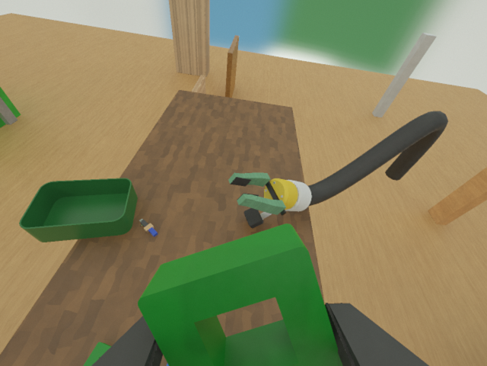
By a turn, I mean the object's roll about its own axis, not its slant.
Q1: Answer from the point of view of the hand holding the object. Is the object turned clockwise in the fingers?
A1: No
